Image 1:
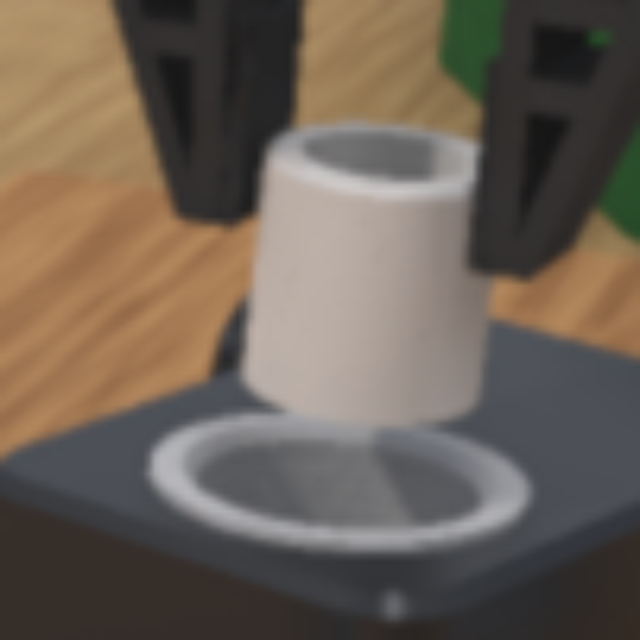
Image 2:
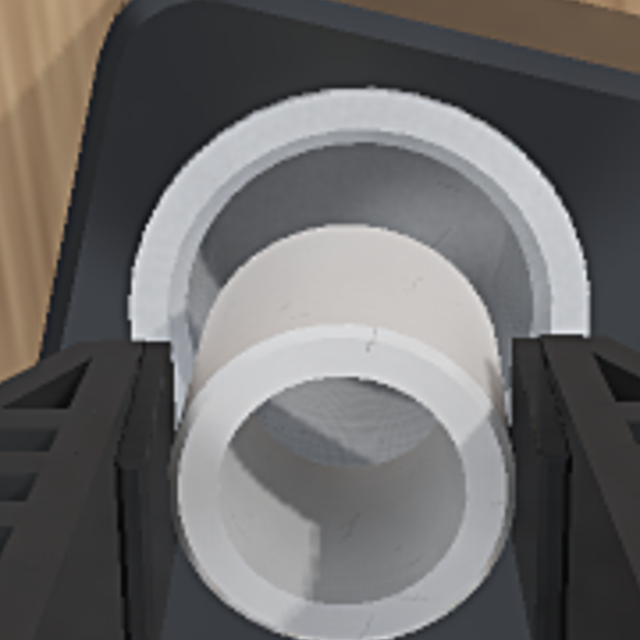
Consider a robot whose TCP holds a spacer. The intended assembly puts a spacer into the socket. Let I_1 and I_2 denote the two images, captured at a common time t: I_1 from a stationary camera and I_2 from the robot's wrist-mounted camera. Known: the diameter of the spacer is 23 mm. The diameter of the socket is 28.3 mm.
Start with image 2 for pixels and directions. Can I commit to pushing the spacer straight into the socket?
Yes. It's lined up and straight, so guide it straight in.
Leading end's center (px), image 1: (360, 384)
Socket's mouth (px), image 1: (339, 474)
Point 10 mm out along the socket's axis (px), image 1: (348, 379)
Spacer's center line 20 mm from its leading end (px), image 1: (382, 190)
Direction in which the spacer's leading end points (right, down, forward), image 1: [-0.06, 0.91, 0.40]
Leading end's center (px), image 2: (348, 369)
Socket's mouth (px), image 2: (360, 316)
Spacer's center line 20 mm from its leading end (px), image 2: (343, 472)
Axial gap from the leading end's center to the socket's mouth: 9.5 mm
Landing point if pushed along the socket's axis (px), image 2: (347, 327)
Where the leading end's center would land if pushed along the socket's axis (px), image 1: (351, 473)
